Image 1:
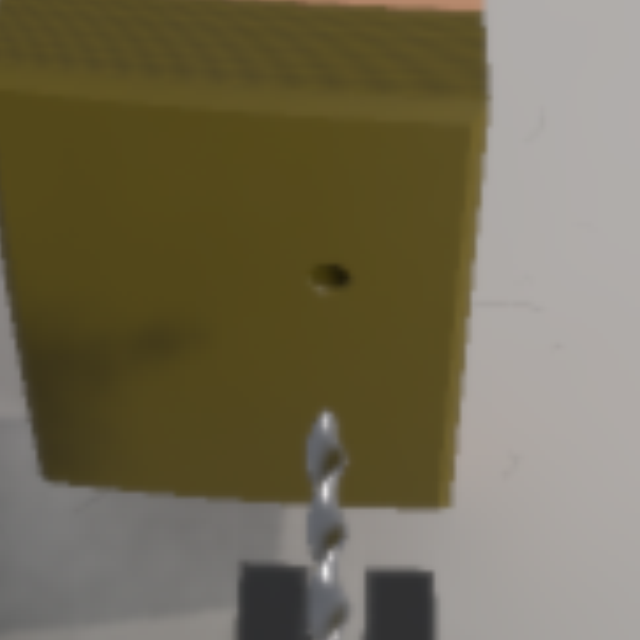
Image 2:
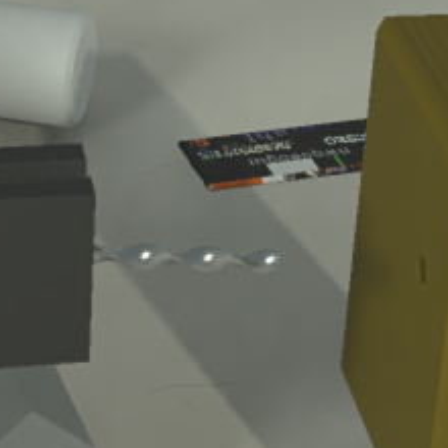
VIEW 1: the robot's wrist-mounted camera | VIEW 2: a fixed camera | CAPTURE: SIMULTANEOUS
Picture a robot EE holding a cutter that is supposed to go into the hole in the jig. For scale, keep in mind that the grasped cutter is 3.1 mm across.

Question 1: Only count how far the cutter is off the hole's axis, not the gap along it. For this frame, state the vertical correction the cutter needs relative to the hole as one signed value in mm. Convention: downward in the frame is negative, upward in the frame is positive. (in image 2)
-2.1 mm

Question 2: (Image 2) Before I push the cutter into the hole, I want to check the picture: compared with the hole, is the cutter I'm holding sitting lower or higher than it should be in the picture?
higher

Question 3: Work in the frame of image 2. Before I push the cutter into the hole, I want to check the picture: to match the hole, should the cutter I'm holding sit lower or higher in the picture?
lower

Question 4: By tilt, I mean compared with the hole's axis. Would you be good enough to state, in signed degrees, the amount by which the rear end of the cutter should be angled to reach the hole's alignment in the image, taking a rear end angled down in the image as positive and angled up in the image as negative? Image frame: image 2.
+5°

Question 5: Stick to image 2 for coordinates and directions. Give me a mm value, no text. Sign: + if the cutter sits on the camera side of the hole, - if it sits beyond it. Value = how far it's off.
1.7

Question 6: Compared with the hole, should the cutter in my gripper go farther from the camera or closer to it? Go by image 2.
It should go farther from the camera.

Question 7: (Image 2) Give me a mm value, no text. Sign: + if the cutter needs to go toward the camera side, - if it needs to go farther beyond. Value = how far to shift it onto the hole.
-1.7

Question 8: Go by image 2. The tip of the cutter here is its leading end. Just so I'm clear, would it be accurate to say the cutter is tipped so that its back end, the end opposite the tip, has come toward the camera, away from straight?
Yes

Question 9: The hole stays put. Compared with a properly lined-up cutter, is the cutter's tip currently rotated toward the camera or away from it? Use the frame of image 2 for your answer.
The tip is rotated 6° away from the camera.
